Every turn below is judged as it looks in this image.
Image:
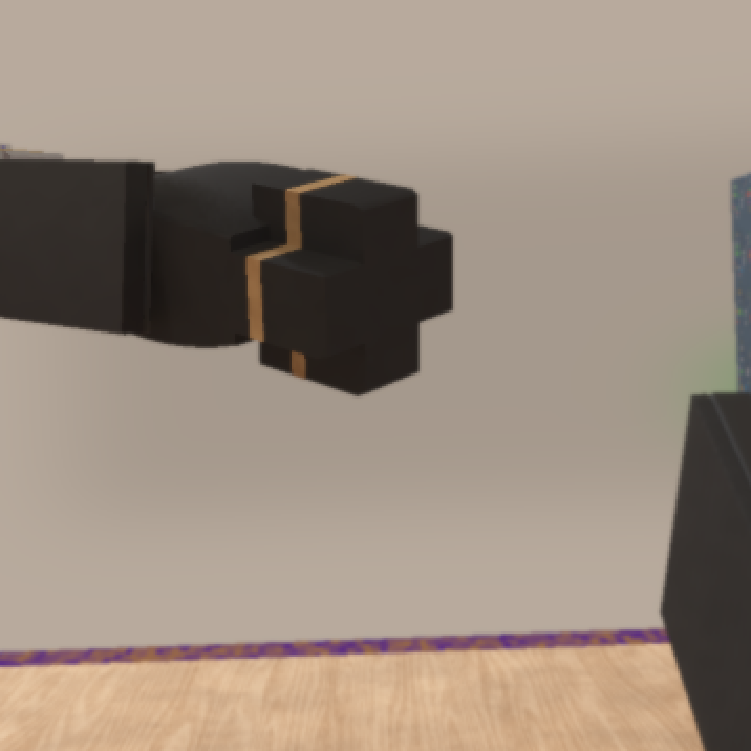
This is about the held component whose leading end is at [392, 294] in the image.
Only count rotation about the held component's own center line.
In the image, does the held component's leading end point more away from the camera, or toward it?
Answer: toward
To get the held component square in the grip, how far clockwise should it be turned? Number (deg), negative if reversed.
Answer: 13
